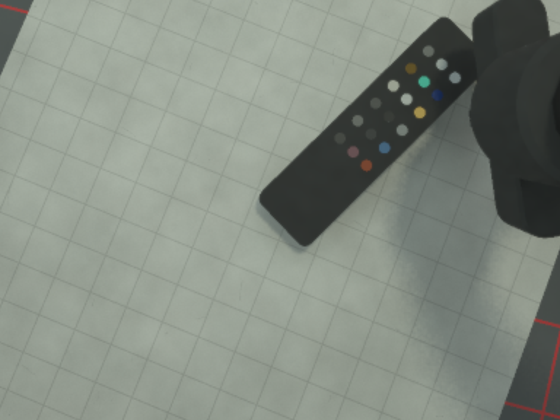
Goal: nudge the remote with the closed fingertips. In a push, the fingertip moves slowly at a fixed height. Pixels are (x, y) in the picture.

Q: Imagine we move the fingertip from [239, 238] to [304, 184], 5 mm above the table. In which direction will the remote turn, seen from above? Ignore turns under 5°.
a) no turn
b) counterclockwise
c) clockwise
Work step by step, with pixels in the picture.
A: In the picture, it goes mostly right.
The center of mass is at [373, 129].
The push's line passes through the center of mass.
Pushing right, through the center of mass, slides it with almost no turn.
Answer: a
